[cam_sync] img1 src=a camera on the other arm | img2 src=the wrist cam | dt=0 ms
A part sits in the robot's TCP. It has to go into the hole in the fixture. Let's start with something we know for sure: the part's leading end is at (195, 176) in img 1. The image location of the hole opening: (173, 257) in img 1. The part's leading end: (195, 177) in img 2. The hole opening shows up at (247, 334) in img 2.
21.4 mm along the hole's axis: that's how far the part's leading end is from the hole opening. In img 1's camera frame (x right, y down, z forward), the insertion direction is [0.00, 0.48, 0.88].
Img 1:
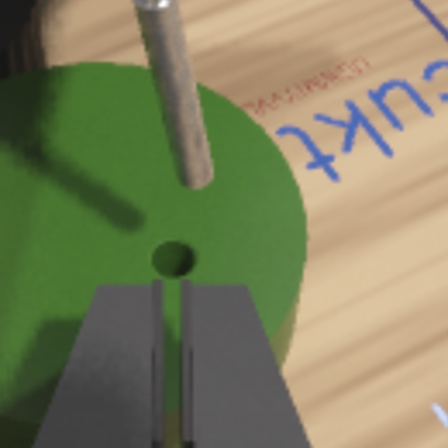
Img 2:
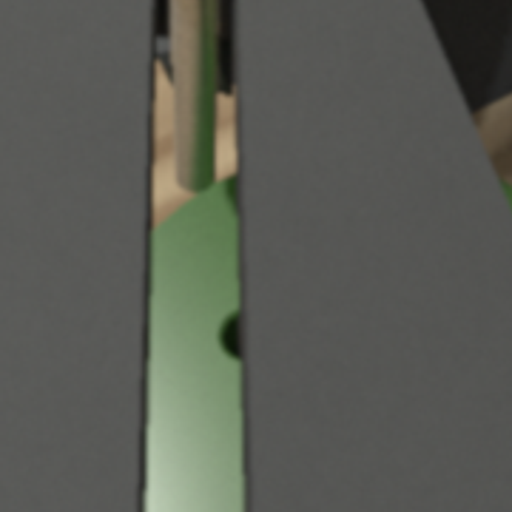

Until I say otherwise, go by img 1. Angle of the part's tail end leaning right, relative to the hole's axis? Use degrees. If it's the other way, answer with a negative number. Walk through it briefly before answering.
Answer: Leading end at (195, 176)
20 mm back along its center line: (166, 48)
If it were straight, that would be at (198, 45)
The difference has a component of 31.7 px left
At about 11.1 px/mm, that's 31.7 / 11.1 = 2.9 mm
Its tail end leans asin(2.9 / 20) = 8° that way, so its leading end points right
Final answer: -8

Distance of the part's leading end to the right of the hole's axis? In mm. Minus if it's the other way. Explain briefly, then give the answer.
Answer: Leading end at (195, 176), hole at (173, 257)
Gap along the axis ≈ 21.4 mm
Pushed straight in, it lands at (193, 283)
Its miss has a component of 20.3 px right
Scale that way ≈ 8.45 px/mm
Offset = 20.3 / 8.45 = 2.4 mm
Final answer: 2.4

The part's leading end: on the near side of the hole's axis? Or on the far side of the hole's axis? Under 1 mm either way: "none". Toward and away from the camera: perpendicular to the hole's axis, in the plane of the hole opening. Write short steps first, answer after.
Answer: Img 1: leading end at (195, 176), hole at (173, 257)
Img 2: leading end at (195, 177), hole at (247, 334)
Let g be the gap along the axis, d the offset away from img 1's camera, and s the offset to the right in img 1
s ≈ 2.4 mm
In img 1 it looks 8.4 mm out along the axis: 0.54 g + 0.84 d - 0.01 s = 8.4
In img 2 it looks 14.4 mm out along the axis: 0.51 g - 0.83 d + 0.22 s = 14.4
Solving: g = 21.3 mm, d = -3.6 mm
Final answer: Near side

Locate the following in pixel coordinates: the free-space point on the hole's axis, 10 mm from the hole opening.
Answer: (172, 209)

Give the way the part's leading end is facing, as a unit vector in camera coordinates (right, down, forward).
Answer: [0.15, 0.47, 0.87]

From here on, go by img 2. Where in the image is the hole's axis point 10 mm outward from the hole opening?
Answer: (234, 279)

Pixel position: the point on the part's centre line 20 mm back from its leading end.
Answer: (195, 36)

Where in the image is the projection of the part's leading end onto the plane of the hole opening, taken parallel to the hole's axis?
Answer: (225, 301)

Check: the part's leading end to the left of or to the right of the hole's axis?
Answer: Left

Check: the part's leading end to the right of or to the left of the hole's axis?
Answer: Left
